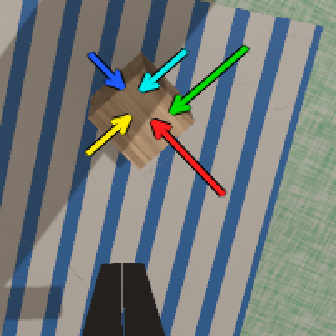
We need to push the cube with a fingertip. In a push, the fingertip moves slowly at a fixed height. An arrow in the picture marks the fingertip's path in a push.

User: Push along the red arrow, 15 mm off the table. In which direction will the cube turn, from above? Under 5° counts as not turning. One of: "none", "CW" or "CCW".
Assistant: none
